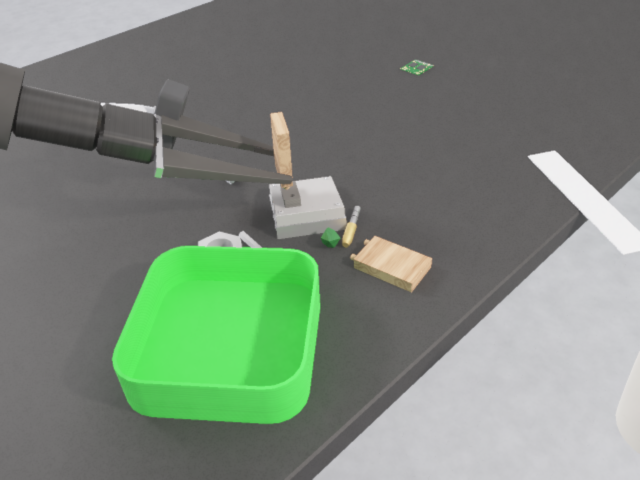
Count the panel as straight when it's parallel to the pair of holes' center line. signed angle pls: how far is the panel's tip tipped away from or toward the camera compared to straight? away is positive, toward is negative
+11°
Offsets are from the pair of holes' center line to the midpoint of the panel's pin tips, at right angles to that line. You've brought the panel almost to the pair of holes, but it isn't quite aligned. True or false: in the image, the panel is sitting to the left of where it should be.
True
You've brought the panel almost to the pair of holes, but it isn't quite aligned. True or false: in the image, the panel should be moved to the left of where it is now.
False
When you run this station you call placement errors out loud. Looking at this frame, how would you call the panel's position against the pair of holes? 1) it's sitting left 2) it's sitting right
1
